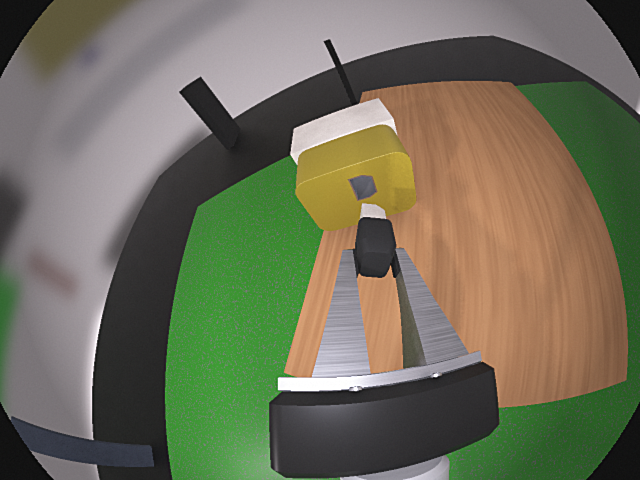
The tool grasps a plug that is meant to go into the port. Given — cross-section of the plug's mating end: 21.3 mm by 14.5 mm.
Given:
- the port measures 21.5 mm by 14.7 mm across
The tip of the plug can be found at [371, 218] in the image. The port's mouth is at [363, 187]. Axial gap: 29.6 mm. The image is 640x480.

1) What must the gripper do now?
Tilt the plug's tail end 4° right and 17° farther from the camera, pivoting on its tip. Twist it 24° counterclockwise, as seen from its tail end. Then guide it straight in.
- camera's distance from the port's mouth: 16.2 cm
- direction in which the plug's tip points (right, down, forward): [0.13, -0.64, 0.76]
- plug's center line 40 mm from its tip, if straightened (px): [382, 276]
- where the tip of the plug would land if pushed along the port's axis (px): [363, 187]
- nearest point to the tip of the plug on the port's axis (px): [371, 218]
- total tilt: 18°
